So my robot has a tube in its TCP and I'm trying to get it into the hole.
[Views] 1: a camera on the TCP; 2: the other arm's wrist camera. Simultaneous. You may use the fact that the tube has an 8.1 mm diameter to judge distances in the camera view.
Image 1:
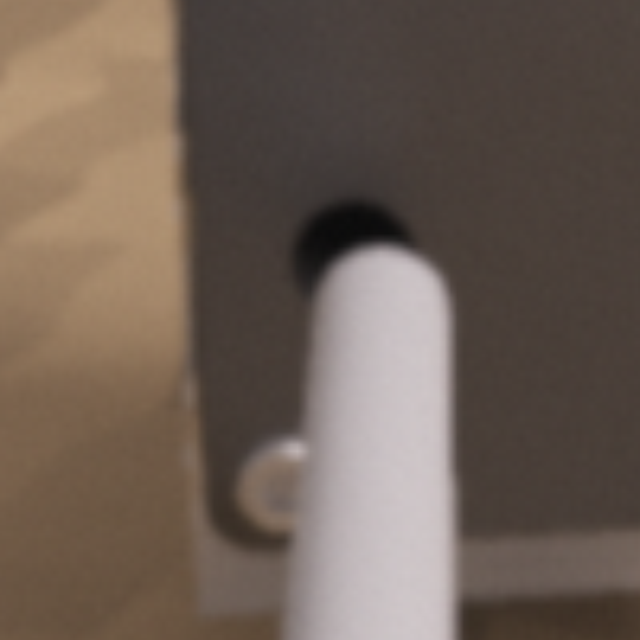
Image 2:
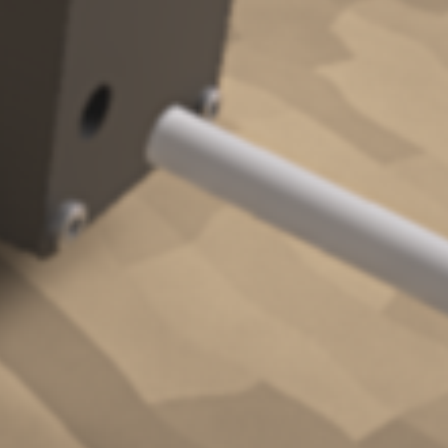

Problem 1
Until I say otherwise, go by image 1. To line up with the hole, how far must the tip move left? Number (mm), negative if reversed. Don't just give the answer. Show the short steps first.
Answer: Tip at [381, 311], hole at [353, 260]
Gap along the axis ≈ 10.3 mm
Pushed straight in, it lands at [368, 259]
Its miss has a component of 14.3 px right
Scale that way ≈ 15.2 px/mm
Offset = 14.3 / 15.2 = 0.9 mm
Answer: 0.9
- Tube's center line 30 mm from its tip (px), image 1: [373, 512]
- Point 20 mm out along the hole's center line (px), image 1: [379, 366]
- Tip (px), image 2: [165, 136]
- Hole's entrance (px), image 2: [95, 112]
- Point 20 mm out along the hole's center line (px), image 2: [225, 165]
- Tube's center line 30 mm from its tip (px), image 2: [359, 234]
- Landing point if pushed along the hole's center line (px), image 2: [99, 109]
